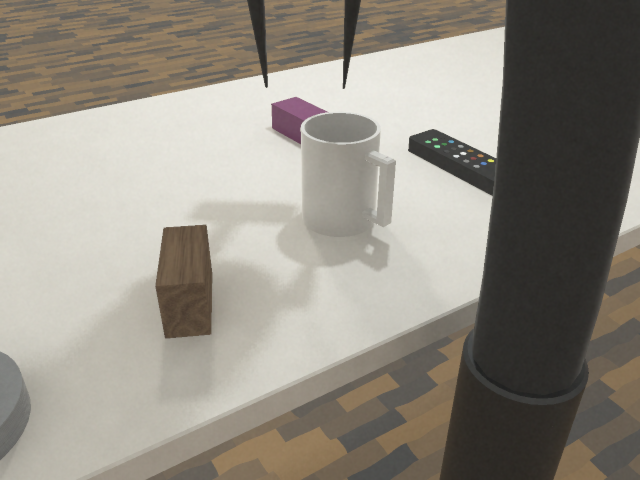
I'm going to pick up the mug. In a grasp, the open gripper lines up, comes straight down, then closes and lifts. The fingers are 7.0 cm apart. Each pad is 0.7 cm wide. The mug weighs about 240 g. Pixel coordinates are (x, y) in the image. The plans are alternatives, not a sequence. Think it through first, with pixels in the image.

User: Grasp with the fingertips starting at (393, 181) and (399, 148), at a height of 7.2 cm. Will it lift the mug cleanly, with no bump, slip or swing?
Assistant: Way in: clear.
The fingers overlap it by 1.7 cm from their tips.
They meet a corner or a slope.
That's too steep for friction to hold.
Answer: No

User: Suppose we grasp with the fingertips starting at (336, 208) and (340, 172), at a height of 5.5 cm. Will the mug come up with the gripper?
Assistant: Way in: clear.
The fingers overlap it by 4.7 cm from their tips.
Width at the pads: 0.3 cm
Once gripped, the pads press on it head-on.
Weight: about 240 g
Center of mass: (343, 181), 3.3 cm horizontally from the middle of where it's gripped
The pads can hold that.
Answer: Yes.

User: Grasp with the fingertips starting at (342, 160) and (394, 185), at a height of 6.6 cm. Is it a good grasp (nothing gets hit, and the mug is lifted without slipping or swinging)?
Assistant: Way in: clear.
The fingers overlap it by 3.6 cm from their tips.
Width at the pads: 3.1 cm
Once gripped, the pads press on it about 5° from head-on.
Weight: about 240 g
Center of mass: (343, 181), 4.3 cm horizontally from the middle of where it's gripped
The pads can hold that.
Answer: Yes.
